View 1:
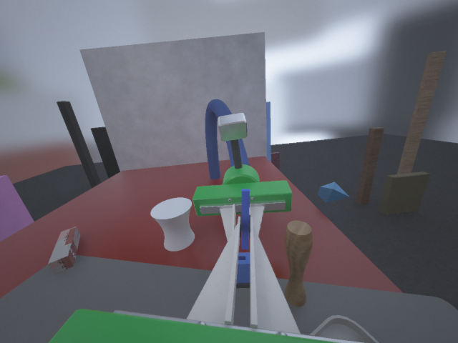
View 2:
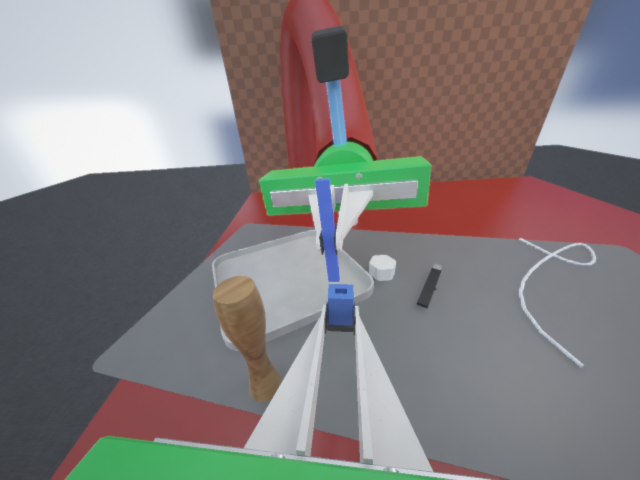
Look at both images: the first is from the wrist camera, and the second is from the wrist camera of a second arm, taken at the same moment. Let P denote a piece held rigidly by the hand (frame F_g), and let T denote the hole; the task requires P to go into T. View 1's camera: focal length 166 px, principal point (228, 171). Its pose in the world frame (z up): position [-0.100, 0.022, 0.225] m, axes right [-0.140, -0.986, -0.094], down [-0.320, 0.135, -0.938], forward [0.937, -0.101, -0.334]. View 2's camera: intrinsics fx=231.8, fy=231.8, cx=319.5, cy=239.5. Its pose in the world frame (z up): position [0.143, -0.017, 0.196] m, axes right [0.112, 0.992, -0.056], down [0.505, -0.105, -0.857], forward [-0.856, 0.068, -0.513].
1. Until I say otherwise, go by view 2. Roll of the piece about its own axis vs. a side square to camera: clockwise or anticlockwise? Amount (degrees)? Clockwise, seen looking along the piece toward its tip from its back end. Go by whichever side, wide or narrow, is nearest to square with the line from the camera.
Can't tell exactly from this view: probably between 17° clockwise and 15° anticlockwise. A closer look or another angle would help.
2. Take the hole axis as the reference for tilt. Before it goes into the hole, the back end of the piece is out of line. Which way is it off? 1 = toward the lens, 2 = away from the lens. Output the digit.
2
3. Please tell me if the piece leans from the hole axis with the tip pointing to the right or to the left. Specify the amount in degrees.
right, 5°
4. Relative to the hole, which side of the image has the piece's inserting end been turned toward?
Right
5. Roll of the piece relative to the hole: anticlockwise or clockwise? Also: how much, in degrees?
Can't tell exactly from this view: probably between 30° clockwise and 1° anticlockwise. I'd look again from closer, or from another side.
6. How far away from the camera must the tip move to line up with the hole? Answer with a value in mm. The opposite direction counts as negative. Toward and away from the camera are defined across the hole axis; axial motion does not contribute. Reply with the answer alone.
2
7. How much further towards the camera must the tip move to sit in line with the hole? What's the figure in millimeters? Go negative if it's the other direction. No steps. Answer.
-2
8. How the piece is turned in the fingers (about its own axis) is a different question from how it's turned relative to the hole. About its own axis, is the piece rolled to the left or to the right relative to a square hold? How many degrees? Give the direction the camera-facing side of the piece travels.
Can't tell exactly from this view: somewhere between 24° left and 8° right. A closer look or another angle would help.
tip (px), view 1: (245, 247)
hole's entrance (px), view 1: (241, 258)
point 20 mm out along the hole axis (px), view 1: (239, 242)
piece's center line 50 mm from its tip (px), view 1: (245, 205)
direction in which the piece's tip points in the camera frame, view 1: [0.03, 0.93, 0.37]
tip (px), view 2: (334, 280)
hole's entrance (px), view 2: (340, 291)
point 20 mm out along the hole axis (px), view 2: (341, 267)
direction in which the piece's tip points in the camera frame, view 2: [0.12, 0.87, 0.48]
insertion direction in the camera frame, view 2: [0.03, 0.85, 0.52]
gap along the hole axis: 11 mm
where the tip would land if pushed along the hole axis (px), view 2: (334, 292)
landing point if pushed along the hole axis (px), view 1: (245, 256)
